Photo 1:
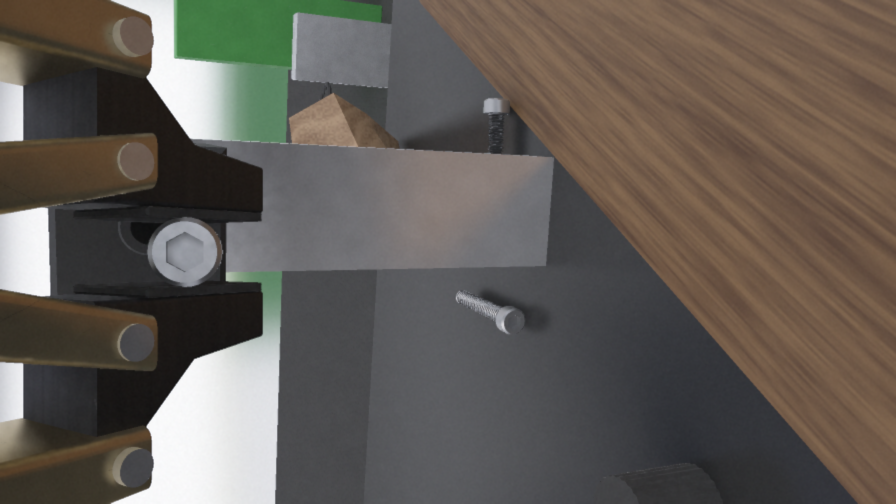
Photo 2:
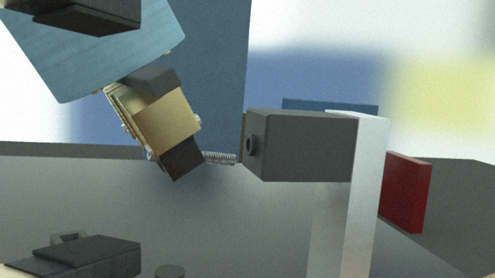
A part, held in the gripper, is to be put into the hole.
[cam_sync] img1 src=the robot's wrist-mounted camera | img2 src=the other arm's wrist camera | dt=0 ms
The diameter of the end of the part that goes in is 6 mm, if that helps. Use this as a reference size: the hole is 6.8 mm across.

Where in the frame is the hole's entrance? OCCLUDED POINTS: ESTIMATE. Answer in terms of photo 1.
[149, 227]
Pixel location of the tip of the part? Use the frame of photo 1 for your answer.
[200, 251]
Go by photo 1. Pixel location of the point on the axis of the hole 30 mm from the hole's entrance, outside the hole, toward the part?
[151, 251]
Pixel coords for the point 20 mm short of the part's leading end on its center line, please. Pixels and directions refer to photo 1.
[194, 251]
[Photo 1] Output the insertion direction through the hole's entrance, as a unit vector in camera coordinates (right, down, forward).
[-0.39, -0.16, 0.91]
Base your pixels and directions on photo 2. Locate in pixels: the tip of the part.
[234, 160]
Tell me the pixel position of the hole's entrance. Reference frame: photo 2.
[248, 144]
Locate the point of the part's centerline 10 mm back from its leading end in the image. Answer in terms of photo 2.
[216, 158]
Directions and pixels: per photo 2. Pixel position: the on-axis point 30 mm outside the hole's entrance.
[188, 143]
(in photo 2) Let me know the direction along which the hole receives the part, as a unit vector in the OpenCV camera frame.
[0.95, 0.04, 0.31]
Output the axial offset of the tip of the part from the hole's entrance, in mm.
5.4
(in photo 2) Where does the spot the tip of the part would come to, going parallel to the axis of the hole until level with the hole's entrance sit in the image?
[244, 160]
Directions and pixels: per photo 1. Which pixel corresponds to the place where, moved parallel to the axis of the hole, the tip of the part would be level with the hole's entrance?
[198, 247]
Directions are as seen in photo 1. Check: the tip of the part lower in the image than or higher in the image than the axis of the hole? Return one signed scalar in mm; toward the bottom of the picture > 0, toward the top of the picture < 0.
+4.5
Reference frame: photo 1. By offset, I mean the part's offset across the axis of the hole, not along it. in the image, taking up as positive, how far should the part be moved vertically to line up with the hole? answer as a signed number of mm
+4.5 mm
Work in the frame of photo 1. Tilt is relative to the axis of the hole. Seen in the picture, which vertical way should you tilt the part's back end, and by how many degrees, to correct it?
Down, 9°
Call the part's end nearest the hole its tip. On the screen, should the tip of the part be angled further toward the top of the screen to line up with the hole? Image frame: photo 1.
Yes
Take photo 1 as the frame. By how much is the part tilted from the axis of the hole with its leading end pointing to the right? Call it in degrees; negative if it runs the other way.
+6
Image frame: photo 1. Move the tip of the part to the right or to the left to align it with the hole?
Left
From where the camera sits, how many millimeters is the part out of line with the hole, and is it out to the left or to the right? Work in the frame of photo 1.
8.5 mm, to the right
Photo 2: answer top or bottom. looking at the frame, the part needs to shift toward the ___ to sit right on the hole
top
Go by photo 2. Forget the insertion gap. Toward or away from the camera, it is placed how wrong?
Too far away from the camera
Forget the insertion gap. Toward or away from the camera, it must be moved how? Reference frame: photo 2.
Toward the camera
